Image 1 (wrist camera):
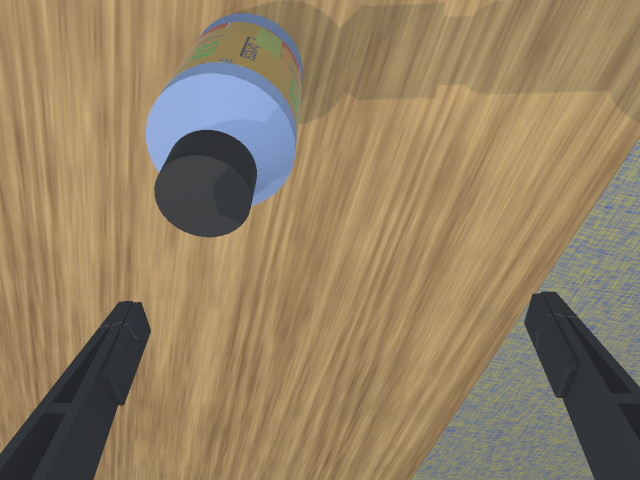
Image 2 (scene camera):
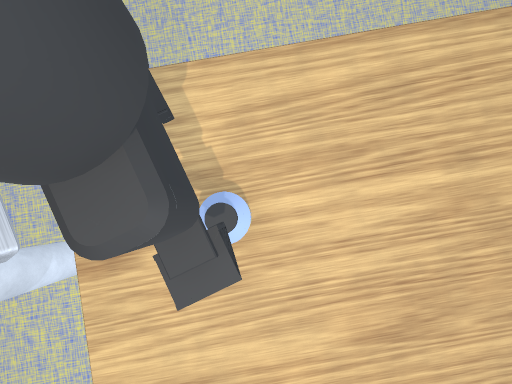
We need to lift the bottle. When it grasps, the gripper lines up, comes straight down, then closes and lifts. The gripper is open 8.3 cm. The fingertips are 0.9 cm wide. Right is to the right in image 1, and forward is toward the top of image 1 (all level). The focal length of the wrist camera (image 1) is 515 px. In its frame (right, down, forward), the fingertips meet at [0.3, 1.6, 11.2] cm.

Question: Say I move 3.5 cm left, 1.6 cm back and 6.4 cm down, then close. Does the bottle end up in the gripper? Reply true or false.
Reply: false

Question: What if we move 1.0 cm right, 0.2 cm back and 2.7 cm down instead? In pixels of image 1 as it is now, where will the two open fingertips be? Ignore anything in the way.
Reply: [216, 249] and [532, 241]

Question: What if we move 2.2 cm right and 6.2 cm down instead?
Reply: [269, 175] and [533, 167]
